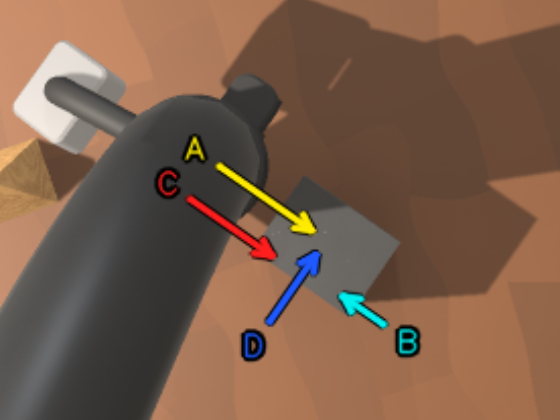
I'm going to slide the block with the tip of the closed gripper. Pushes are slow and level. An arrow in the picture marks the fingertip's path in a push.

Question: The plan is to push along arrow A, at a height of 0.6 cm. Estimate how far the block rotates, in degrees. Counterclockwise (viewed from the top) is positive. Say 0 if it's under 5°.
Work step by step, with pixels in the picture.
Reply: The push goes from [219, 166] to [311, 230].
In the picture, it goes mostly right.
The center of mass is at [325, 242].
The push's line passes through the center of mass.
Pushing right, through the center of mass, slides it with almost no turn.
Answer: 0
